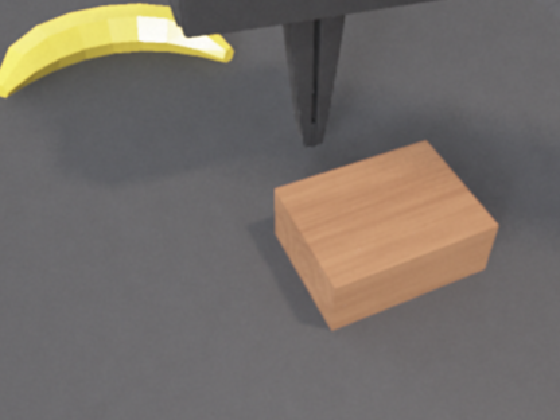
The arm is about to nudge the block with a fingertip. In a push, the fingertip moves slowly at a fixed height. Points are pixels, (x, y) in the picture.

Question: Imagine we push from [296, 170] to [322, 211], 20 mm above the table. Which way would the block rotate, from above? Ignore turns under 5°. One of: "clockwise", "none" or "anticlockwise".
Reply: anticlockwise
